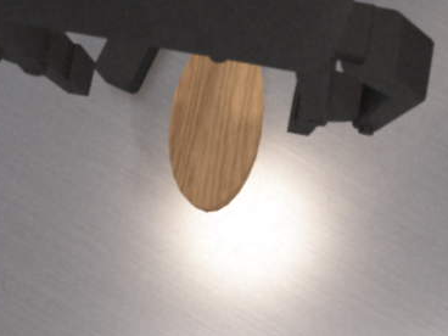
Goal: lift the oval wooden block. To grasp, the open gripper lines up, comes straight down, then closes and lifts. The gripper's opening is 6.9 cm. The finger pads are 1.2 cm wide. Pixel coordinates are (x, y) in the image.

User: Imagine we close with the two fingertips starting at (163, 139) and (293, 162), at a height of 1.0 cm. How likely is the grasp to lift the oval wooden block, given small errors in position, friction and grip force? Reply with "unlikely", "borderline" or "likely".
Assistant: likely
